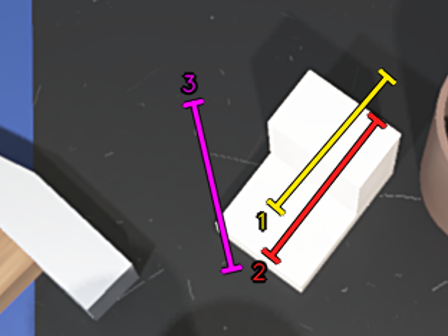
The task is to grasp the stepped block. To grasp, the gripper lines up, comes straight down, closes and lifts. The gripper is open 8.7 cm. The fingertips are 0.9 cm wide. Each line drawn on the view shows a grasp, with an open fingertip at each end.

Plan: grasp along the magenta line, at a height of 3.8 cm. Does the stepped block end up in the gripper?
No.
